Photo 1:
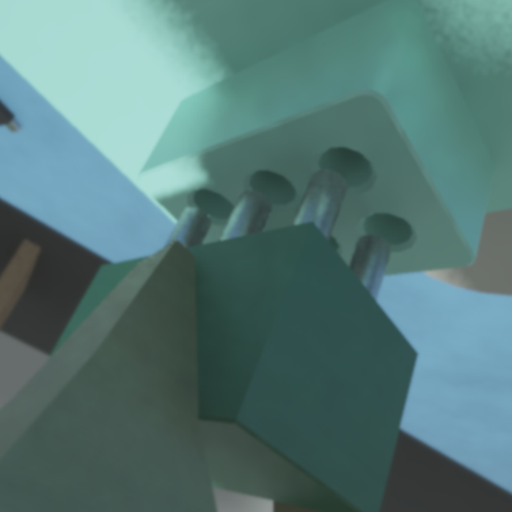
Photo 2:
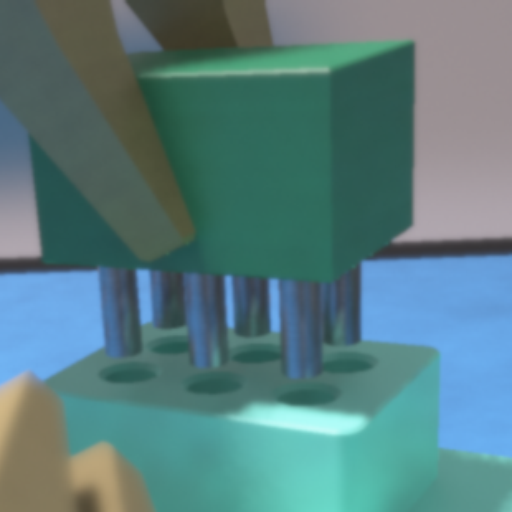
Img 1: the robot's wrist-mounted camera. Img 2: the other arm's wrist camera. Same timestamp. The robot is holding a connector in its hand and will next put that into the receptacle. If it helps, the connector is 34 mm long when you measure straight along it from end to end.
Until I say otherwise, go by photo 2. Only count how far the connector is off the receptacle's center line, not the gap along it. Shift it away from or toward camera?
Away
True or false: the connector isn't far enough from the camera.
True
